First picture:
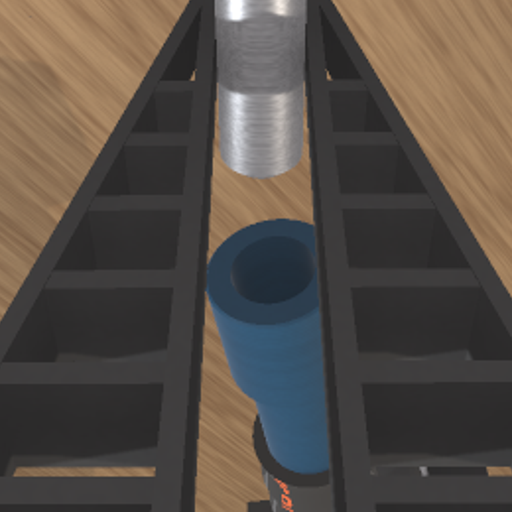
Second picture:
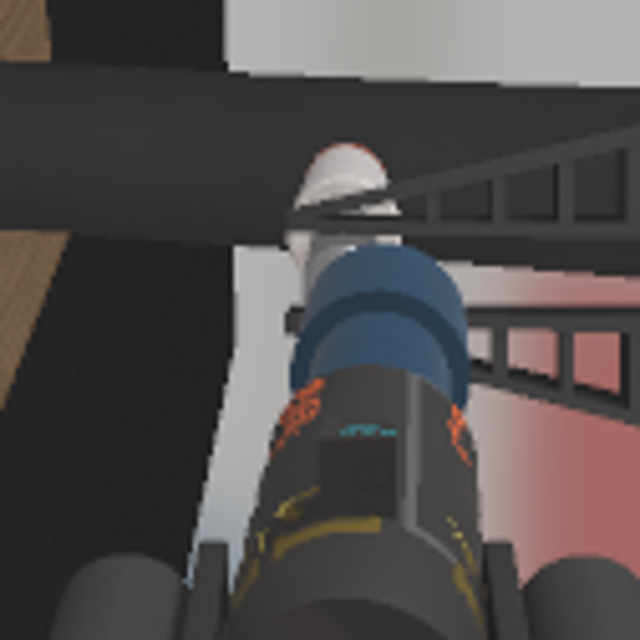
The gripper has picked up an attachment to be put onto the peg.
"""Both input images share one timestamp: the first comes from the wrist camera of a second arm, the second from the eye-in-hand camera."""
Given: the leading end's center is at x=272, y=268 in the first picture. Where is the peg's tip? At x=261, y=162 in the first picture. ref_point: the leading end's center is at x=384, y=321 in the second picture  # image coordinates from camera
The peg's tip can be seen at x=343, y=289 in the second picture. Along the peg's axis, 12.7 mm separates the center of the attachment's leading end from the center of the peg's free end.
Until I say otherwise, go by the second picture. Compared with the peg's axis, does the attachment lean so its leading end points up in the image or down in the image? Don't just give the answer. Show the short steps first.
Leading end at x=384, y=321
50 mm back along its center line: x=362, y=572
If it were straight, that would be at x=403, y=453
The difference has a component of 121.9 px down in the image
At about 15.31 px/mm, that's 121.9 / 15.31 = 8.0 mm
Its back end leans asin(8.0 / 50) = 9° that way, so its leading end points up in the image
Final answer: up
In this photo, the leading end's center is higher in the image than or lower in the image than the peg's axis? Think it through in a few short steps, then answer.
Leading end at x=384, y=321, peg at x=343, y=289
Gap along the axis ≈ 12.7 mm
Pushed straight on, it lands at x=382, y=301
Its miss has a component of 11.8 px down in the image
Scale that way ≈ 9.14 px/mm
Offset = 11.8 / 9.14 = 1.3 mm
Final answer: lower
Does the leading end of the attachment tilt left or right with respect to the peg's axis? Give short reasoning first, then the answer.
Leading end at x=384, y=321
50 mm back along its center line: x=362, y=572
If it were straight, that would be at x=403, y=453
The difference has a component of 41.0 px left
At about 14.97 px/mm, that's 41.0 / 14.97 = 2.7 mm
Its back end leans asin(2.7 / 50) = 3° that way, so its leading end points right
Final answer: right
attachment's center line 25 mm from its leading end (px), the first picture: x=301, y=392
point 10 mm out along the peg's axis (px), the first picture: x=261, y=226
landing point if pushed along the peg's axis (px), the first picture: x=273, y=187
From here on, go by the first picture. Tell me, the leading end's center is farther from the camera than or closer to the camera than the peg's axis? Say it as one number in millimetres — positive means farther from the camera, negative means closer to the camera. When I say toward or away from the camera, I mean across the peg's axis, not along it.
-4.3
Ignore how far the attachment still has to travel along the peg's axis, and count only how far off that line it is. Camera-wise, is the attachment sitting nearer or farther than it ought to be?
nearer
